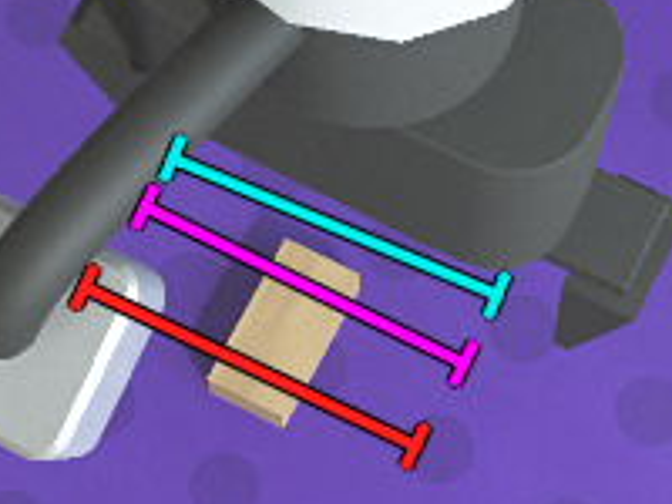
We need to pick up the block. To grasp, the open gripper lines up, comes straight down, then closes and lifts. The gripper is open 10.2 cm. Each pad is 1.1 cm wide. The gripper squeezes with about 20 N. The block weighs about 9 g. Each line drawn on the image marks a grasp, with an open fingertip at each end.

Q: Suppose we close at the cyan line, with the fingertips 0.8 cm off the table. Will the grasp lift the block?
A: No
